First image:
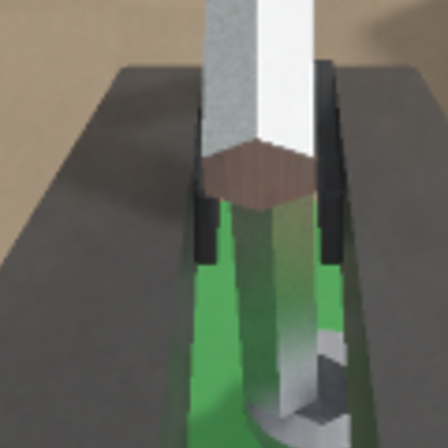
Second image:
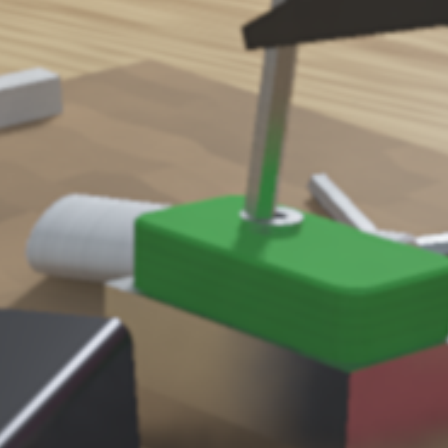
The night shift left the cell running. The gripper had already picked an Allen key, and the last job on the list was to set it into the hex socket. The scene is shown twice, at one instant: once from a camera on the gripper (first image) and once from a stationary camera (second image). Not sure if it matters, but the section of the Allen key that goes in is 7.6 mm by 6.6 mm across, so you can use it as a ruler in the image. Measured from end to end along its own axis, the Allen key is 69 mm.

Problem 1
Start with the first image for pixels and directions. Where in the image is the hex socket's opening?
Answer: [321, 389]
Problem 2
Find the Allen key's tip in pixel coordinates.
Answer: [281, 382]
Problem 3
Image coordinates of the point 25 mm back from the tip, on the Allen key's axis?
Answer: [274, 229]
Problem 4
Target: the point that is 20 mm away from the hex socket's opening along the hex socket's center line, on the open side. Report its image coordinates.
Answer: [325, 239]
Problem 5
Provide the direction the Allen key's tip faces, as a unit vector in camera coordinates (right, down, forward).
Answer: [0.03, 0.64, 0.77]
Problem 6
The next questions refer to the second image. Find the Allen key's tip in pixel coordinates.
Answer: [259, 214]
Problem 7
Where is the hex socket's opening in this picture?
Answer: [271, 215]
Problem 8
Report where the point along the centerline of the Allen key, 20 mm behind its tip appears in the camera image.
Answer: [271, 129]
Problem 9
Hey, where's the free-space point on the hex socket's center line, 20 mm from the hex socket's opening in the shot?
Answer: [274, 126]
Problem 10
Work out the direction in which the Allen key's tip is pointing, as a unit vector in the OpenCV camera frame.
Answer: [-0.16, 0.86, 0.48]
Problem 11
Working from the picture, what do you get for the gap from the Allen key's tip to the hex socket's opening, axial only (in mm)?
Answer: 0.7
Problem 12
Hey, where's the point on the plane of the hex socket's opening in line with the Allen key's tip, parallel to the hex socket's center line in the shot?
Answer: [259, 217]
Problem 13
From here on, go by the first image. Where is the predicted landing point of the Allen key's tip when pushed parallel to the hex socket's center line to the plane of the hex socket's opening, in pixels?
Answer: [281, 387]
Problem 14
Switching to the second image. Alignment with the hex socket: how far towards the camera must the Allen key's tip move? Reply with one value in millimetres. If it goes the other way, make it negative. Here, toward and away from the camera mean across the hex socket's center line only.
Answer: -2.4
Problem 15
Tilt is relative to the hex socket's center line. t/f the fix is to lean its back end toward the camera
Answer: false
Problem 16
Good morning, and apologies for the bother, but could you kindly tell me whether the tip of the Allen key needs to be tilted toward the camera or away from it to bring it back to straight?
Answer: Toward
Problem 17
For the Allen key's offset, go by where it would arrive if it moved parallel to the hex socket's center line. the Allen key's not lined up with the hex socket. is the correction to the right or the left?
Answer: to the right
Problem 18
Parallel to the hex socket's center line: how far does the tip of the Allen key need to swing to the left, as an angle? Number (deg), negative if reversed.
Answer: -5
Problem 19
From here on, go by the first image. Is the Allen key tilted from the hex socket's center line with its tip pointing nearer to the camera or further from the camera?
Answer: Further
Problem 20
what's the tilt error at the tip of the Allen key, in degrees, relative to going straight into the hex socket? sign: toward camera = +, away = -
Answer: -9°
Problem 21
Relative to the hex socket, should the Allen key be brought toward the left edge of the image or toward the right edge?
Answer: It should be brought toward the right edge.
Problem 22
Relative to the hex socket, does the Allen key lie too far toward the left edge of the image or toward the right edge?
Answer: It lies too far toward the left edge.
